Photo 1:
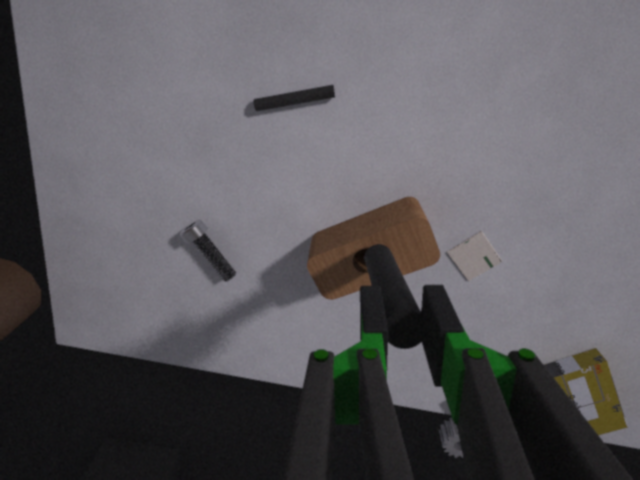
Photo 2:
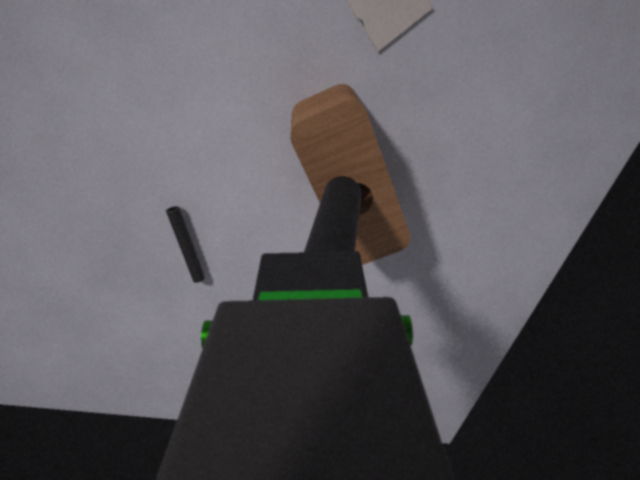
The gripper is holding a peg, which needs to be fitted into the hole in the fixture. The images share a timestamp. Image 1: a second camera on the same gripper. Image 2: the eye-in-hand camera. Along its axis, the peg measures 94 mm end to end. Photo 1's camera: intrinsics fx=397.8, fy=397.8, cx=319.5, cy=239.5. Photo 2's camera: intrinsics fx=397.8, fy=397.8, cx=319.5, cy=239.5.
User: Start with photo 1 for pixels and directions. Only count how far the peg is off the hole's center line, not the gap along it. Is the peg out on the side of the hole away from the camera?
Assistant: No
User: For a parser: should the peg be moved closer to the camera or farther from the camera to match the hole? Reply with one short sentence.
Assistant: It should be moved farther from the camera.
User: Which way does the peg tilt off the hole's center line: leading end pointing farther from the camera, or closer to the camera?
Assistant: Farther
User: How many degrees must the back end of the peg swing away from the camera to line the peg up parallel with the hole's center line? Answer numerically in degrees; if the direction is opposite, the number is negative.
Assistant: 10
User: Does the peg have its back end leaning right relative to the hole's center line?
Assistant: Yes
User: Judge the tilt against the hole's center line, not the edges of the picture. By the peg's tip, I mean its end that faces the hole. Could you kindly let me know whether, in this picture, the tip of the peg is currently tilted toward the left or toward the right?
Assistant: The tip is tilted toward the left.
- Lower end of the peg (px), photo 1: [378, 257]
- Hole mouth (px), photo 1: [366, 261]
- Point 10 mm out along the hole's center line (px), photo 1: [367, 268]
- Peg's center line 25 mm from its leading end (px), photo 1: [383, 270]
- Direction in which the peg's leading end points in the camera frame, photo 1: [0.03, -0.26, 0.96]
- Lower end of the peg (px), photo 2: [342, 193]
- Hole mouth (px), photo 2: [354, 199]
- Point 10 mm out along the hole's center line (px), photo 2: [357, 209]
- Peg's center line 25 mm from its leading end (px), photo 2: [337, 217]
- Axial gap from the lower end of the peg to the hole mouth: 8 mm
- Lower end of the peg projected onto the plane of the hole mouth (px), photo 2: [341, 187]
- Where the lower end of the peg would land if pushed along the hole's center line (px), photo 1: [377, 251]
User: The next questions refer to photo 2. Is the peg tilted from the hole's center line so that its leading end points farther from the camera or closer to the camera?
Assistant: Farther
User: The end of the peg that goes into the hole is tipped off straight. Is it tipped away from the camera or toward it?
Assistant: away
